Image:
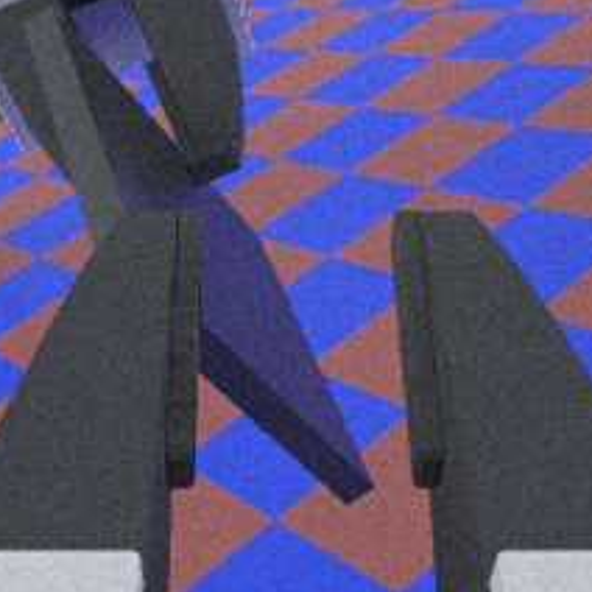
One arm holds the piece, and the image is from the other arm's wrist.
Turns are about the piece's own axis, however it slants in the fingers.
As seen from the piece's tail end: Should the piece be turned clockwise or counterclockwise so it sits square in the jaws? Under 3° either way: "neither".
Counterclockwise
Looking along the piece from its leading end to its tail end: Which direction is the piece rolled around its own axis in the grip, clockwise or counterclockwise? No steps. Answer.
Counterclockwise
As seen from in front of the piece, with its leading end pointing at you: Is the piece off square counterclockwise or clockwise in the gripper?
Counterclockwise
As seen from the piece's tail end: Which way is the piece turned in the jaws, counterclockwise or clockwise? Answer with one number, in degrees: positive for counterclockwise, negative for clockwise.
-14
